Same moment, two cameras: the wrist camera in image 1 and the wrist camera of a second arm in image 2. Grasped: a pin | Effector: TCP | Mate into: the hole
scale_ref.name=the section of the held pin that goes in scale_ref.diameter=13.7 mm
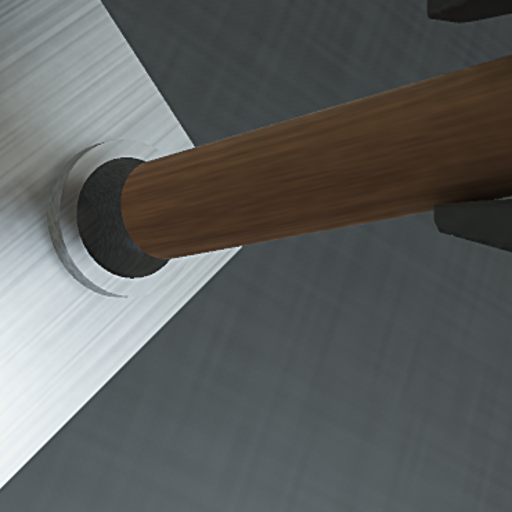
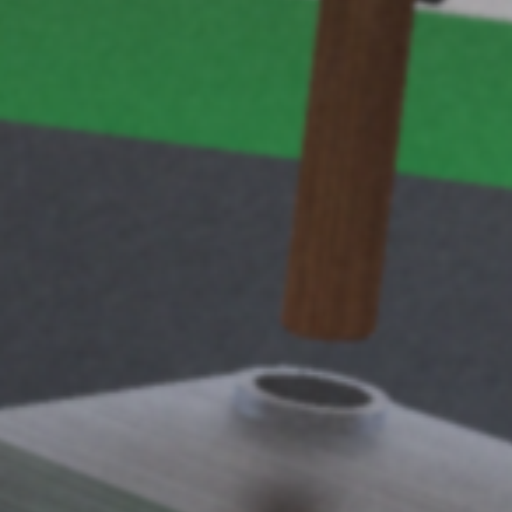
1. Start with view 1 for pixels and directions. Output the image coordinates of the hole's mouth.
(131, 217)
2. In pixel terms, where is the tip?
(156, 210)
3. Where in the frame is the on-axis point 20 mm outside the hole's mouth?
(214, 204)
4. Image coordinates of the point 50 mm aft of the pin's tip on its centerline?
(454, 140)
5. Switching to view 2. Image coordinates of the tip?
(327, 335)
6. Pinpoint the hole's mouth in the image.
(313, 389)
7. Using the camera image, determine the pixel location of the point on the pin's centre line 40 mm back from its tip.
(360, 62)
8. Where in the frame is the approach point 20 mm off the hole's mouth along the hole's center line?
(341, 258)
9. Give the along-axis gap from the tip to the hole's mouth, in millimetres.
8.6 mm
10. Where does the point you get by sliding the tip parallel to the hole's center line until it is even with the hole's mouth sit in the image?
(315, 392)
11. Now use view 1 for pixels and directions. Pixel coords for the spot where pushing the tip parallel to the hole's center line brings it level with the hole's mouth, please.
(123, 216)
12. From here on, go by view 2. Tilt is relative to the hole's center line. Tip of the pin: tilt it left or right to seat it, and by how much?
Left by 4.6°
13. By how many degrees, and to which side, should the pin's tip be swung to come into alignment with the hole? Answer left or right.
4.6 degrees, left
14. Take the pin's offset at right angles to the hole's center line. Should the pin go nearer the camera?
No
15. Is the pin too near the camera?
Yes
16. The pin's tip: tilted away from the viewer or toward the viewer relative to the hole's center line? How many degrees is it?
Toward, 3.3°
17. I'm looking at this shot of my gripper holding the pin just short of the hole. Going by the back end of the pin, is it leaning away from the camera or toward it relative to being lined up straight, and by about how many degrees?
Away from the camera, 3.3°
